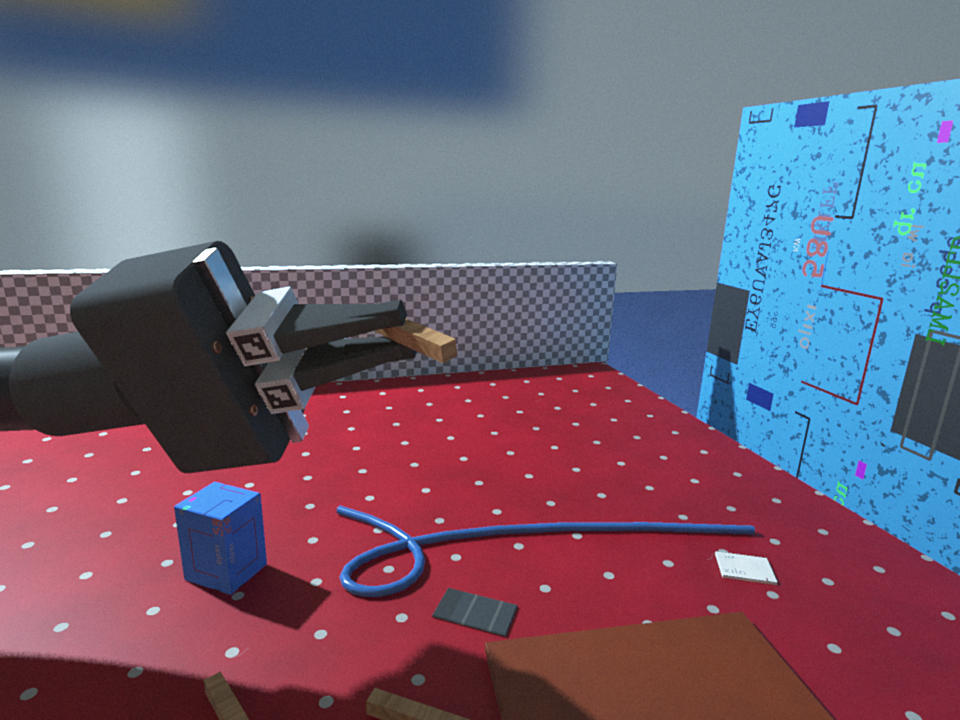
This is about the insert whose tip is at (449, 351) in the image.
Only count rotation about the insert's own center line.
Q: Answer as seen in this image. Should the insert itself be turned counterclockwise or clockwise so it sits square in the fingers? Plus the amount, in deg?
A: Counterclockwise, 10 degrees
